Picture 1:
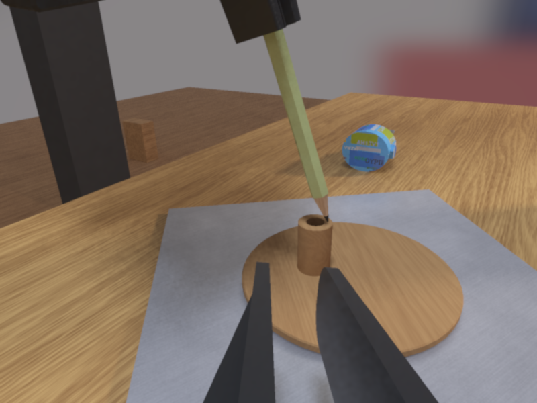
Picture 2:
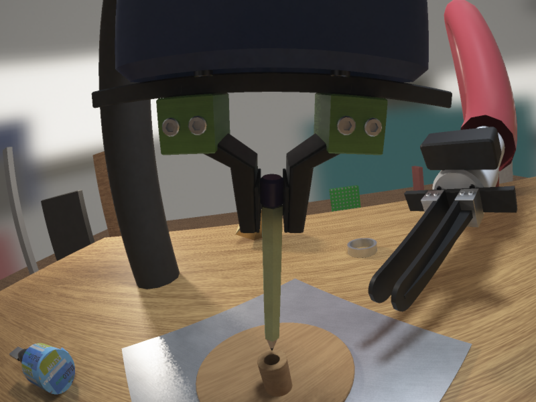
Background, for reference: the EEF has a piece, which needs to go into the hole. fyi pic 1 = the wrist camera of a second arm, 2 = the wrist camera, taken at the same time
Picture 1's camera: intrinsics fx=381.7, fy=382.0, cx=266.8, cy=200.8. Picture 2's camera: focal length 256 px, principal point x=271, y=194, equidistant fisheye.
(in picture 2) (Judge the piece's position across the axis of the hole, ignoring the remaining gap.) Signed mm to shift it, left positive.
1.3 mm
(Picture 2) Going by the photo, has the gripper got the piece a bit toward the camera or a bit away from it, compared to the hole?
A bit away from the camera, 6.3 mm.
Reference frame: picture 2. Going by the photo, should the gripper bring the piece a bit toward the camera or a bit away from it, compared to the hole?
A bit toward the camera, 6.3 mm.
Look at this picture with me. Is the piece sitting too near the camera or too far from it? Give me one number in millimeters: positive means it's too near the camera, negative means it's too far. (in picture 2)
-6.3 mm
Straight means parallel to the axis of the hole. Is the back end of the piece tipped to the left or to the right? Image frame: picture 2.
right
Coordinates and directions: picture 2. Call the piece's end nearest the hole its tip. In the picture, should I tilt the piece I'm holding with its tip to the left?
No
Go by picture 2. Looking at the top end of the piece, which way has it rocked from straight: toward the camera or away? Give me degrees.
Toward the camera, 16°
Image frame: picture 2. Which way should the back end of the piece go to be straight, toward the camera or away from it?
Away from the camera, by 16°.
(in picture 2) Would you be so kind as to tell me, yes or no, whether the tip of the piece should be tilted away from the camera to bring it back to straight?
No
